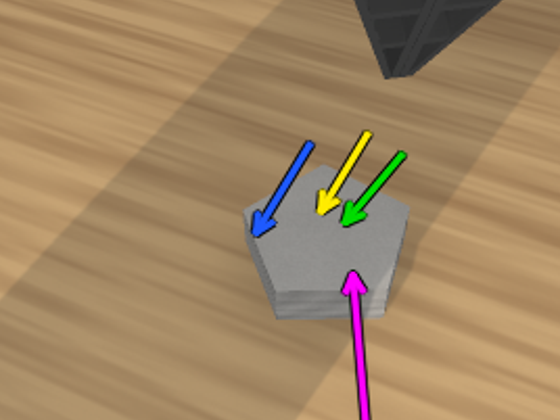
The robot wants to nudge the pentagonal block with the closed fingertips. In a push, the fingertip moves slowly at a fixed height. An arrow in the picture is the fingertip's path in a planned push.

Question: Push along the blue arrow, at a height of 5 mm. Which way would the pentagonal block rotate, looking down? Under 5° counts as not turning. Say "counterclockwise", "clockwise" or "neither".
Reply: counterclockwise
